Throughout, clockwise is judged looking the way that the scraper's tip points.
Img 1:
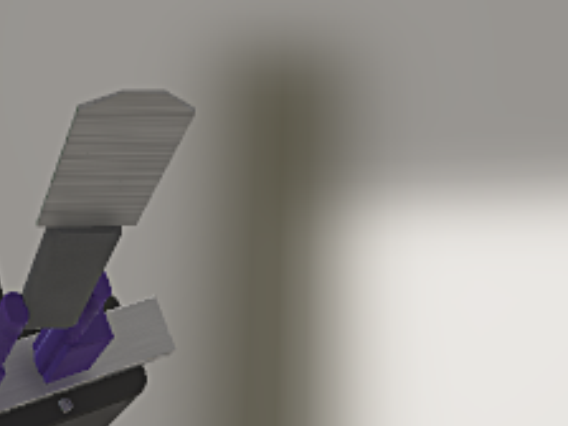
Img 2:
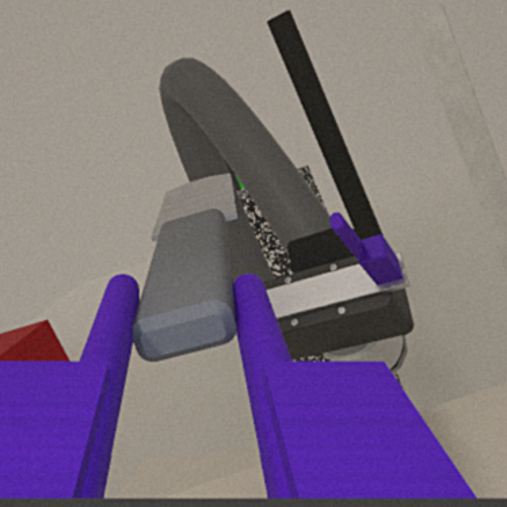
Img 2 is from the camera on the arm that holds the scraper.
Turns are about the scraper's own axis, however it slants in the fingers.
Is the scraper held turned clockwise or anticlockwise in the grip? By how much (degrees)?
Anticlockwise, 16.8°
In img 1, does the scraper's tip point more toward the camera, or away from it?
Toward
